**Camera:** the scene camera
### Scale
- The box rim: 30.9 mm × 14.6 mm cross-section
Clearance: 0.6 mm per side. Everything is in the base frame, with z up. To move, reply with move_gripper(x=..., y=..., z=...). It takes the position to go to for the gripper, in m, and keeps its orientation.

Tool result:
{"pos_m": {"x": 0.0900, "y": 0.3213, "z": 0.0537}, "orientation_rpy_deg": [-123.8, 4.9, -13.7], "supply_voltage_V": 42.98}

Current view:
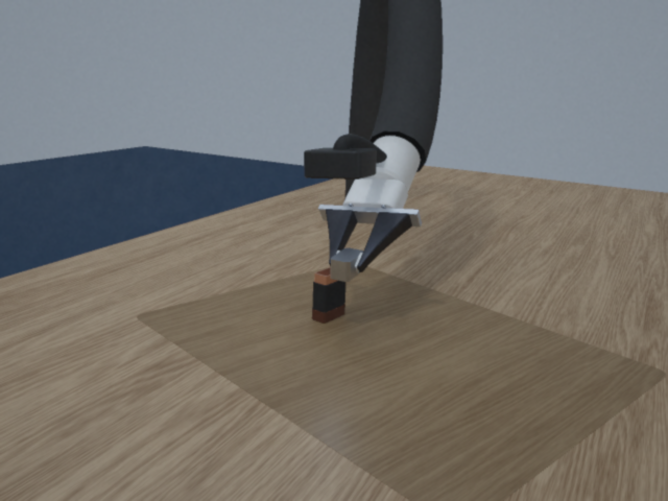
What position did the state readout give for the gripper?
{"x": 0.0900, "y": 0.3213, "z": 0.0537}
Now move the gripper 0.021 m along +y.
move_gripper(x=0.0900, y=0.3423, z=0.0537)
